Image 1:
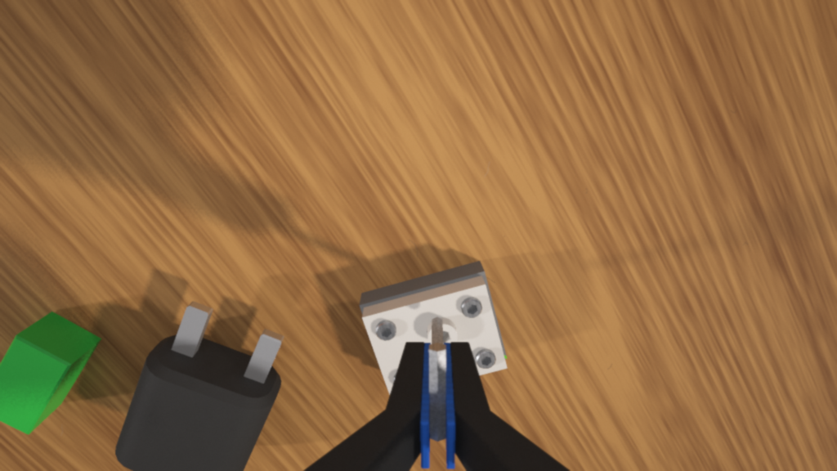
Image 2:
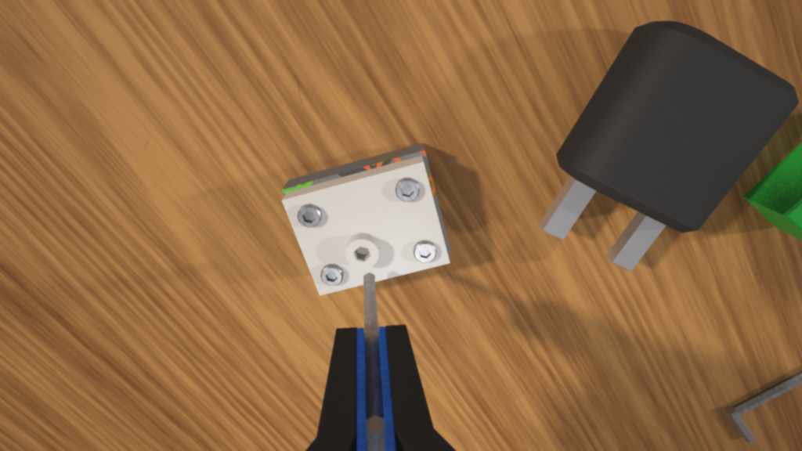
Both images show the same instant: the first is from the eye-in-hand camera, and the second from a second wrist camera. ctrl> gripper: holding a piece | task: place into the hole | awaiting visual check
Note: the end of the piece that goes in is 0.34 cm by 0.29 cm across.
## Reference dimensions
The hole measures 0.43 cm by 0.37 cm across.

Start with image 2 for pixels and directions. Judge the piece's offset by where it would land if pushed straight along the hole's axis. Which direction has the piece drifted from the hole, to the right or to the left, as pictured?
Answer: It has drifted to the right.

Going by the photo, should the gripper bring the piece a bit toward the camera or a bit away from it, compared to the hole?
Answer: A bit toward the camera, 5.5 mm.

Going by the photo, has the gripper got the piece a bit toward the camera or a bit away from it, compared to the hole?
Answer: A bit away from the camera, 5.5 mm.

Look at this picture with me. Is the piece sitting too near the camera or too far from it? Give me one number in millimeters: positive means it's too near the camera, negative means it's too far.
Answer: -5.5 mm

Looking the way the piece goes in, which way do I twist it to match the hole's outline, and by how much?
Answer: Counterclockwise, 15°

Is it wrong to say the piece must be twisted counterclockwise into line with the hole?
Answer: No

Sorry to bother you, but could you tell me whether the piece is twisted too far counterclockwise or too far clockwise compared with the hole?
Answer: Clockwise

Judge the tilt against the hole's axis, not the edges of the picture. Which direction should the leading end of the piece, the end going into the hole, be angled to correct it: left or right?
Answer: right

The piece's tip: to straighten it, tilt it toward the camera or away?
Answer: Away, by 3°.

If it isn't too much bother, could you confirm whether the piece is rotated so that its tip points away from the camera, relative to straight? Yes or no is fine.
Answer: No
